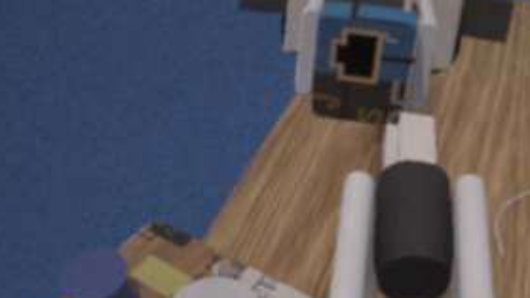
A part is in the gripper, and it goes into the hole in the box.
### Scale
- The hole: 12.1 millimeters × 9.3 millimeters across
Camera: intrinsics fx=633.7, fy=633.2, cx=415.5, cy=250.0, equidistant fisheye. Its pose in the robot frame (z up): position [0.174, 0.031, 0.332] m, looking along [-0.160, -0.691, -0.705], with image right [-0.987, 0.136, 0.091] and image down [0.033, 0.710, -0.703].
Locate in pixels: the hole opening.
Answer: (360, 56)
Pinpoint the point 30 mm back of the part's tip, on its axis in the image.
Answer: (413, 247)
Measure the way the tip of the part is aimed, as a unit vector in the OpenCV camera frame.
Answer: [-0.01, -0.75, 0.66]
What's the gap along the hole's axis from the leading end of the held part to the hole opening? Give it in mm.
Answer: 26.2 mm
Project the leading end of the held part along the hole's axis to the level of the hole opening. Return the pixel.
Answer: (414, 66)
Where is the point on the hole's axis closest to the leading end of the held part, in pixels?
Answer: (348, 125)
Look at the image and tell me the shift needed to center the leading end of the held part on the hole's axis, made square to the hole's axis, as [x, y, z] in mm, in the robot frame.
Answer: [12.7, -1.8, 1.7]
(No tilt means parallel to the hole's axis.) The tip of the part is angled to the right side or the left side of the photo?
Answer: It is angled to the left side.
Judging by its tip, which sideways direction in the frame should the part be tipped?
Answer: Right
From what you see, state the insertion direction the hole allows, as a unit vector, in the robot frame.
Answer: [-0.15, -0.99, 0.08]
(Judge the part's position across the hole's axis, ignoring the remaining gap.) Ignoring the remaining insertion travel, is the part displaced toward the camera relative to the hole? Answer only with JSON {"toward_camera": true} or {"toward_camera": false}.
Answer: {"toward_camera": false}
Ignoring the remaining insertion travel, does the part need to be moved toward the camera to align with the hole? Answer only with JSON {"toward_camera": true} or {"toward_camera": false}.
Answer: {"toward_camera": true}
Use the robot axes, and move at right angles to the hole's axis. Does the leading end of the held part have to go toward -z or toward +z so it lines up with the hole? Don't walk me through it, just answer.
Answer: +z
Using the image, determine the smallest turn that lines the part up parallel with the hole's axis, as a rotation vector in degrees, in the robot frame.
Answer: [-1, 0, -2]
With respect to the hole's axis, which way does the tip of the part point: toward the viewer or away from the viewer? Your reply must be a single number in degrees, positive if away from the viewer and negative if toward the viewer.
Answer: 0.8
